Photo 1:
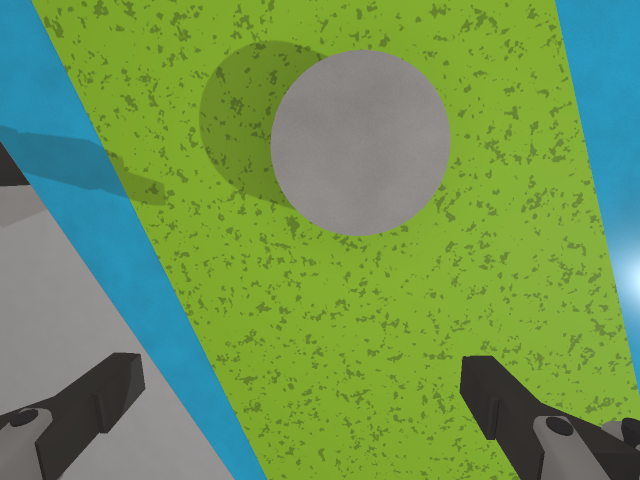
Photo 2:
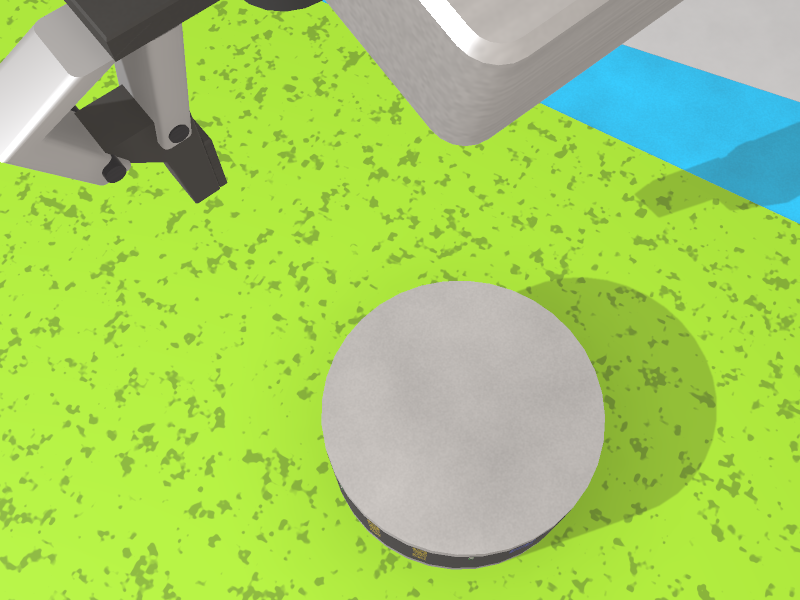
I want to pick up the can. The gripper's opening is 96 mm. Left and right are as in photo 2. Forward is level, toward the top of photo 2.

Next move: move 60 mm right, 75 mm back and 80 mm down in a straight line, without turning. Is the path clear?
No
